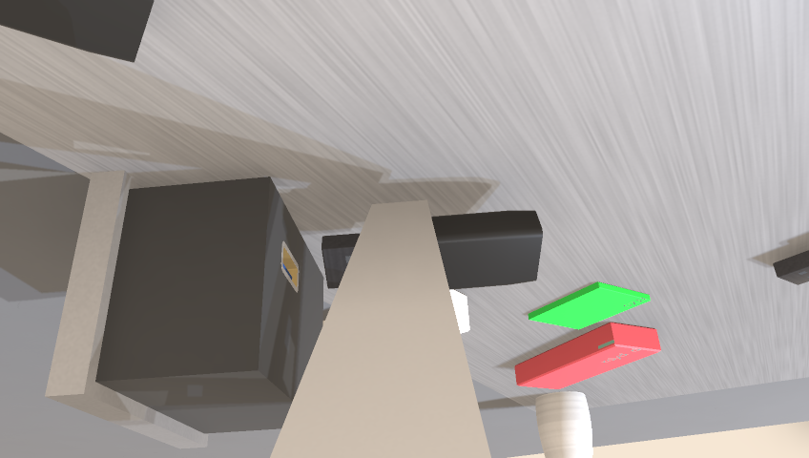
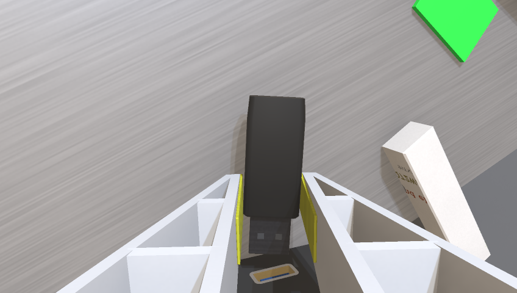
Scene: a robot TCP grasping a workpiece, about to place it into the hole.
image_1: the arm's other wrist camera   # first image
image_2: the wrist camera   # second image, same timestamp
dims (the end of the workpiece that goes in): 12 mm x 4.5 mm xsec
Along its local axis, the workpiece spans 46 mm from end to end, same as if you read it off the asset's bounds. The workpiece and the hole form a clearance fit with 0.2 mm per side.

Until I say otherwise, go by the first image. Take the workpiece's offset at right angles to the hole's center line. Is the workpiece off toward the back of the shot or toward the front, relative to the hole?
Toward the front

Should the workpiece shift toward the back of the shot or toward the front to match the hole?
Toward the back

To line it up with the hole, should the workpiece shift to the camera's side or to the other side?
the other side

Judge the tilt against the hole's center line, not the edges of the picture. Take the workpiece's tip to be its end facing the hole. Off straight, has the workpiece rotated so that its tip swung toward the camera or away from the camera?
Toward the camera

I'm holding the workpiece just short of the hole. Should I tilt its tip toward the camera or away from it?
Away from the camera.
